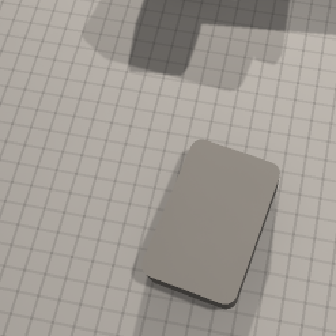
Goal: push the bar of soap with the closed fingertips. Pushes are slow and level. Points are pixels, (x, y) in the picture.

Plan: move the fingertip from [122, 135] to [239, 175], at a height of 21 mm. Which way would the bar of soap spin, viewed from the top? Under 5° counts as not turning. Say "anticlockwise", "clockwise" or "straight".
clockwise
